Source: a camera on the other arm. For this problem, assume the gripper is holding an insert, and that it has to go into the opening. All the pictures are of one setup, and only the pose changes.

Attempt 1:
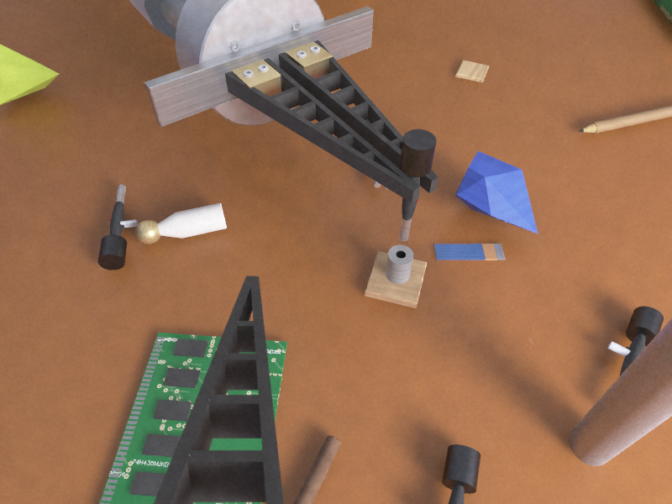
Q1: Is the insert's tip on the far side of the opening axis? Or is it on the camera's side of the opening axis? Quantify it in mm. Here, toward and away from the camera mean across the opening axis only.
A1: 0.0 mm

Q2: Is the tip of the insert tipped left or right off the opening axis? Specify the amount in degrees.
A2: 0°

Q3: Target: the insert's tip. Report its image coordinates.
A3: (403, 238)

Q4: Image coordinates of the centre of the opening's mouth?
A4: (400, 254)

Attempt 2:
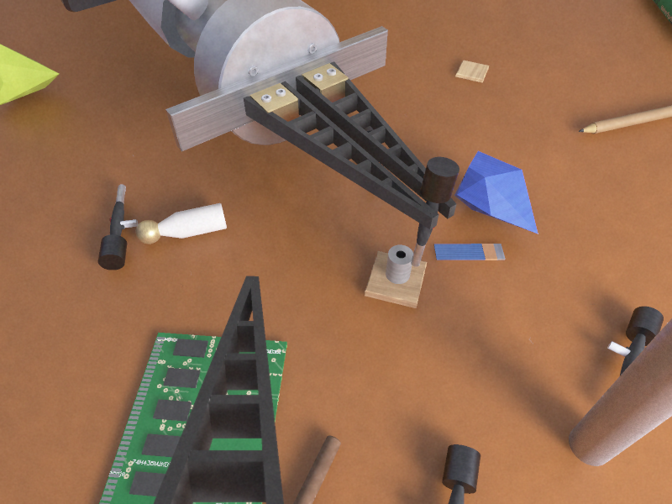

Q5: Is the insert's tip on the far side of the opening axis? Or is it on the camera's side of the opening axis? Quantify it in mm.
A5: Camera's side, 5.5 mm

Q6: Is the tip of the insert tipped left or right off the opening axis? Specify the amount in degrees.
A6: Left, 3°

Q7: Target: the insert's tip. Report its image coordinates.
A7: (415, 263)

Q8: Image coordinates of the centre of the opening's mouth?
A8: (400, 254)

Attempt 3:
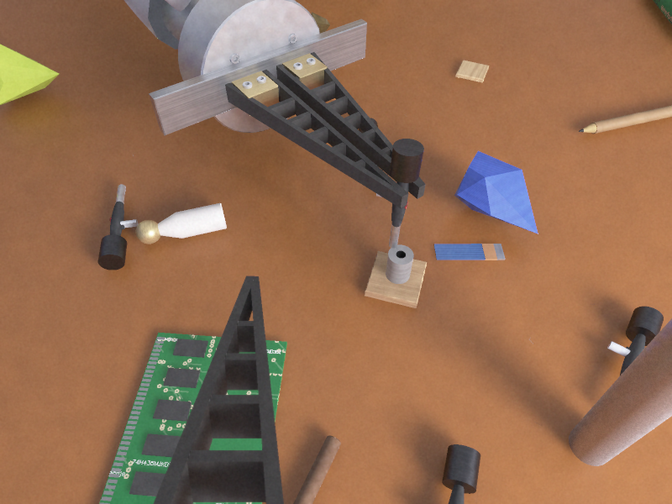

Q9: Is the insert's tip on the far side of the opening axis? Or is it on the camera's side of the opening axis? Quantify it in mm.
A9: Far side, 4.2 mm

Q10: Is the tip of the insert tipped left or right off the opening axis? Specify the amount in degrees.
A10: Left, 1°

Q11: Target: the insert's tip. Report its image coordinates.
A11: (392, 245)

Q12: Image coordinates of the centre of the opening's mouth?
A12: (400, 254)

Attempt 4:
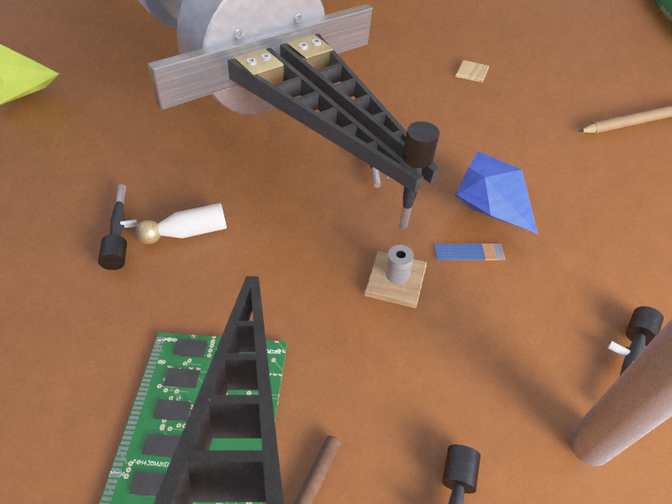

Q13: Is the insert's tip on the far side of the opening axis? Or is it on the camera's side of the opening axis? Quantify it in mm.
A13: Far side, 9.1 mm

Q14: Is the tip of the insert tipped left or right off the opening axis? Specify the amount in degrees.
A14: Left, 2°

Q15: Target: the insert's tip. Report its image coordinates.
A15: (403, 225)

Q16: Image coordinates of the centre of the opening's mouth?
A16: (400, 254)

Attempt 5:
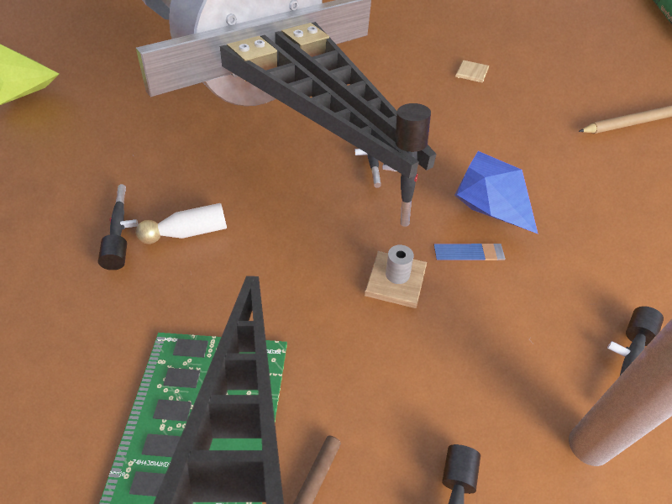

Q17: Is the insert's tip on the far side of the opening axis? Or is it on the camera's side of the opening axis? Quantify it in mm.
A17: Far side, 1.2 mm

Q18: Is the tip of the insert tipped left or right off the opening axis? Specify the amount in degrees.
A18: Right, 3°

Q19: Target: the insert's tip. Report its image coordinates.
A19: (404, 223)

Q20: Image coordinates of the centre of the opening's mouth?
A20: (400, 254)
